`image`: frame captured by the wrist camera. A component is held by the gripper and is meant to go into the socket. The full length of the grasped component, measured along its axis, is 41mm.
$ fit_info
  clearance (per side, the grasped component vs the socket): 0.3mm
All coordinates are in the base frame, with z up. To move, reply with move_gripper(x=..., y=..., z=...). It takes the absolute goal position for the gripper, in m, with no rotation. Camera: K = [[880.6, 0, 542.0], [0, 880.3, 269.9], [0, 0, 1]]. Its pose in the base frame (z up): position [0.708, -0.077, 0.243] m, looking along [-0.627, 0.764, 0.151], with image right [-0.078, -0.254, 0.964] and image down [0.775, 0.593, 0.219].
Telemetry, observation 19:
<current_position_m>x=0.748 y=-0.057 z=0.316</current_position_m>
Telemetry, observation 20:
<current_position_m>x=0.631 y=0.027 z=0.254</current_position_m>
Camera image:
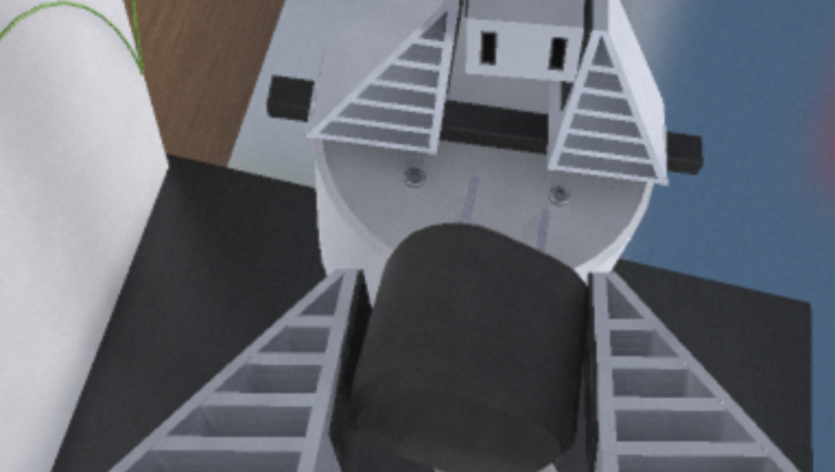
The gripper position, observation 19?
x=0.748 y=-0.057 z=0.316
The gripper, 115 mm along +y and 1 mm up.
move_gripper(x=0.631, y=0.142, z=0.255)
